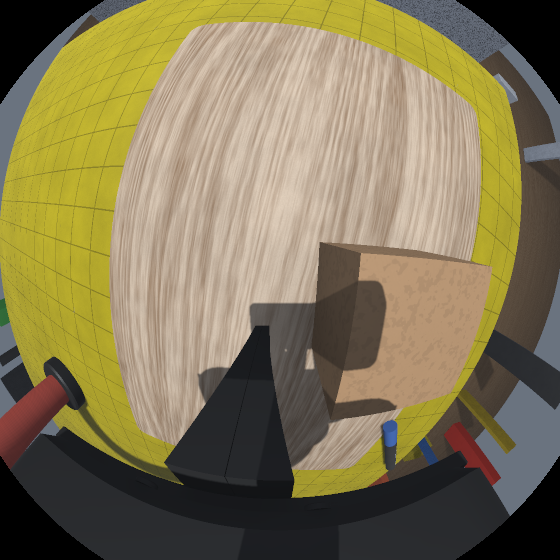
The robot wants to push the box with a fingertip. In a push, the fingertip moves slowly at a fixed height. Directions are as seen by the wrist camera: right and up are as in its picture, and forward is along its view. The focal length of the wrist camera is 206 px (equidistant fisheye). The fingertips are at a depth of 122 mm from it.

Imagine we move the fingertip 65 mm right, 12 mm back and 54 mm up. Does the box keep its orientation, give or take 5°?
No.
